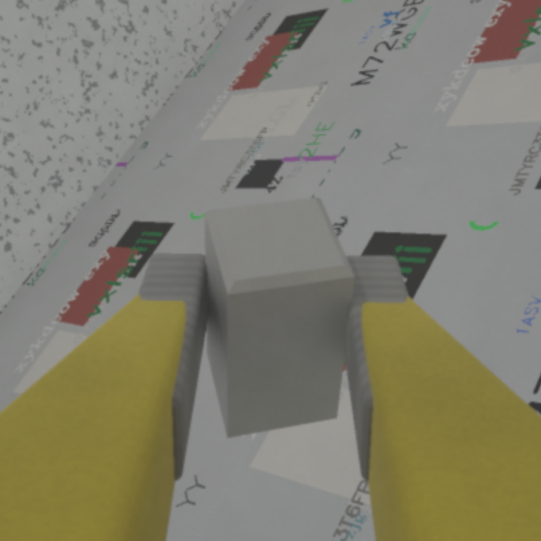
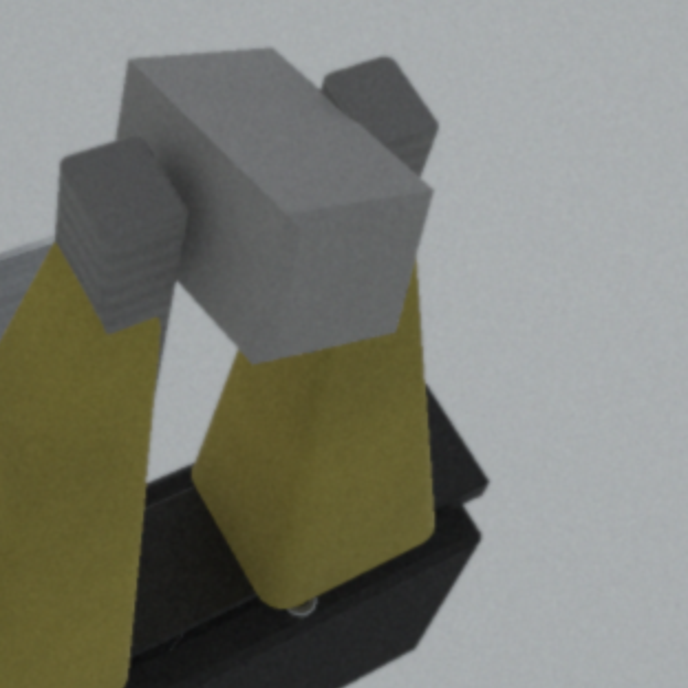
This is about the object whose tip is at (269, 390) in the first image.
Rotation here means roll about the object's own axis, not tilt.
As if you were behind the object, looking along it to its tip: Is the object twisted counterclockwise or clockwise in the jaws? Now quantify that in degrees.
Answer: counterclockwise, 14°
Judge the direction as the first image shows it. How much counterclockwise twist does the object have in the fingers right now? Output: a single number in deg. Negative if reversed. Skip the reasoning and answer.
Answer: 14
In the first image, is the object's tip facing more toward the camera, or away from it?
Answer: away
